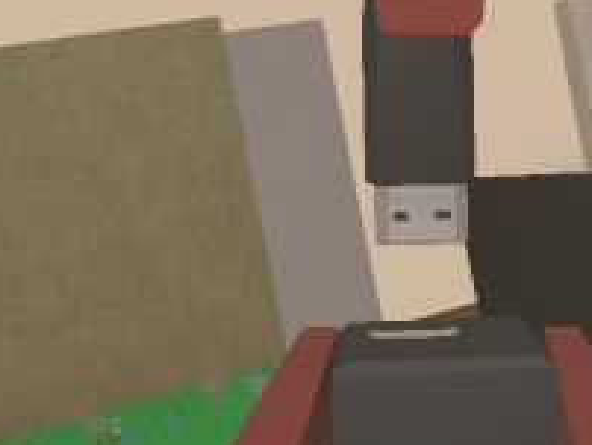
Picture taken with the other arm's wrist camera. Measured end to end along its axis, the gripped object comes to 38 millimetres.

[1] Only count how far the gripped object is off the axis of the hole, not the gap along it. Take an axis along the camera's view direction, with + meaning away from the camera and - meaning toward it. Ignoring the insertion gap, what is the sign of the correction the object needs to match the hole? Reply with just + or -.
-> +

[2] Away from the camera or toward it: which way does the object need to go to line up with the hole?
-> away
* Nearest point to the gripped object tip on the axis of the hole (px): [412, 233]
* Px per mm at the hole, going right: 6.2
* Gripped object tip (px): [421, 242]
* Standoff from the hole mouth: 16.2 mm
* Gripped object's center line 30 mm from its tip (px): [417, 43]
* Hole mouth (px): [414, 333]
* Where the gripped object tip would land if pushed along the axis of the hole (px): [423, 350]
